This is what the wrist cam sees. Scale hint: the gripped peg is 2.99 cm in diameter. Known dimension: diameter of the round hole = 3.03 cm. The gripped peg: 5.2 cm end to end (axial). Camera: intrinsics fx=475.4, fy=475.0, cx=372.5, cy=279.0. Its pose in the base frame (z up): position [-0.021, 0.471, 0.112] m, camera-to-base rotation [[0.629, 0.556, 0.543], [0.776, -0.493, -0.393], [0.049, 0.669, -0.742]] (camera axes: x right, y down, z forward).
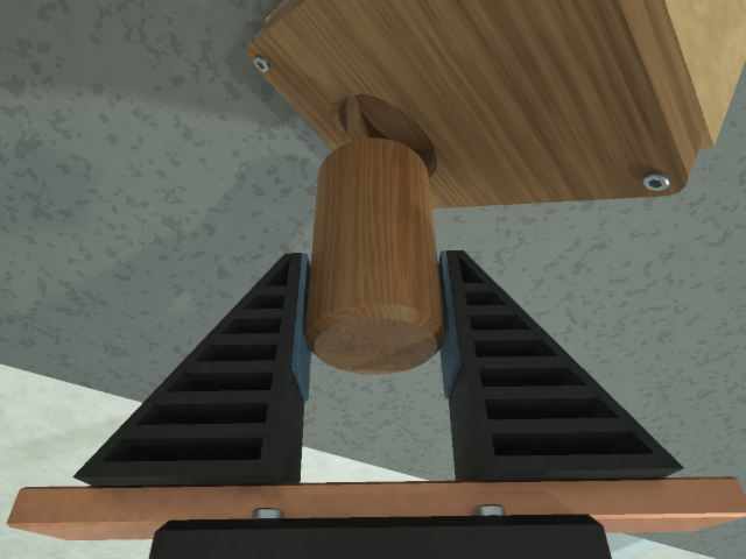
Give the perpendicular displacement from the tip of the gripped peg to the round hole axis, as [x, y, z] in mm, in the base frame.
[-2.4, -1.6, -1.5]
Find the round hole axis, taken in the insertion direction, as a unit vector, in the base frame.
[0.00, 0.67, -0.75]
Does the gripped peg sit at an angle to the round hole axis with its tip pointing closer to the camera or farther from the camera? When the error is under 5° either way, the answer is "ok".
farther
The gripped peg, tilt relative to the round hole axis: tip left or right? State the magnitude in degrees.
left, 22°
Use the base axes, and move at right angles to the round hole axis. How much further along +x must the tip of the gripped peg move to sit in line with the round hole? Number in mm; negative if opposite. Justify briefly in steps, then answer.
Move right ≈ -3.2 mm, along [0.89, 0.34, 0.30]
Move farther from the camera ≈ 0.9 mm, along [0.45, -0.66, -0.59]
x: -3.2 × 0.89 + 0.9 × 0.45 = -2.4 mm
=> -2.4
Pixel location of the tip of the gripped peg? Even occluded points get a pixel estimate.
[372, 177]
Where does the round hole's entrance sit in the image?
[382, 142]
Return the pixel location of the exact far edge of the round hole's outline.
[368, 164]
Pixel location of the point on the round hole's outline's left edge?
[336, 111]
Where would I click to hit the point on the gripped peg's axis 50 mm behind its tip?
[375, 341]
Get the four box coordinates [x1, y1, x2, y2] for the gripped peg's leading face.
[325, 139, 420, 210]
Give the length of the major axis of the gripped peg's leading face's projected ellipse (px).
95 px
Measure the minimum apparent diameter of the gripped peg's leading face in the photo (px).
71 px
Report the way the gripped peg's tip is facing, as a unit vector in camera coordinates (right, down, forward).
[-0.01, -0.82, 0.57]
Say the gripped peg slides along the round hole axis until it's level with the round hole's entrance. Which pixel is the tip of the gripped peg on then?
[392, 146]
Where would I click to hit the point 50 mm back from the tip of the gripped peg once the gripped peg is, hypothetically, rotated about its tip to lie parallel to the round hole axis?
[273, 335]
